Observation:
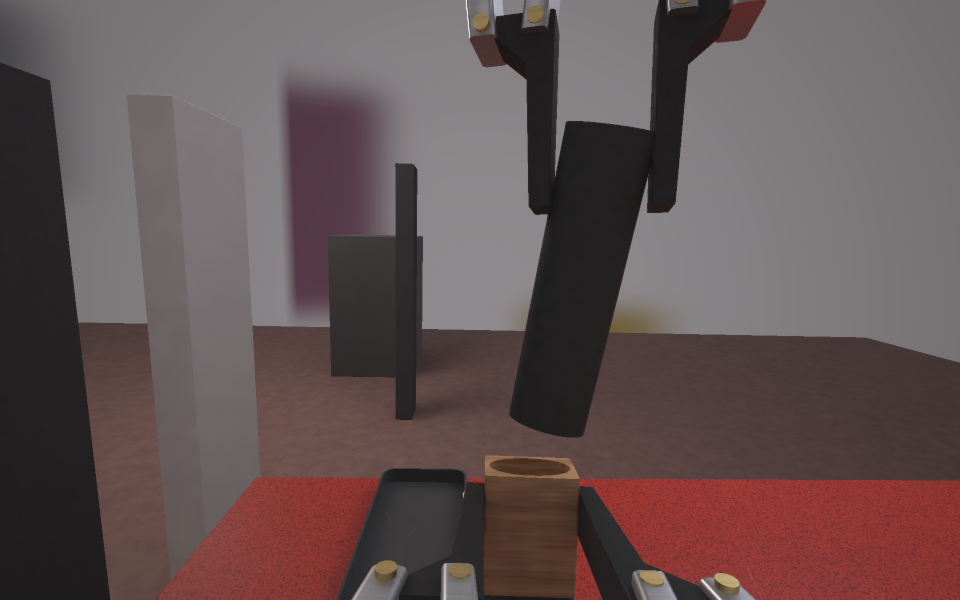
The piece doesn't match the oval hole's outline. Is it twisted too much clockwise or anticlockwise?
clockwise

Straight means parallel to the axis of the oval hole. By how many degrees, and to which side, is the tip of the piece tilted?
9° to the left

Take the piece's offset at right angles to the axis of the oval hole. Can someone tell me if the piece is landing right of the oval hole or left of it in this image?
It's landing right of it.

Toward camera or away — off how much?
1.6 mm away from the camera.

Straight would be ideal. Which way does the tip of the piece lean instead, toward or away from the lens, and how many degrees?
Away from the lens, 13°
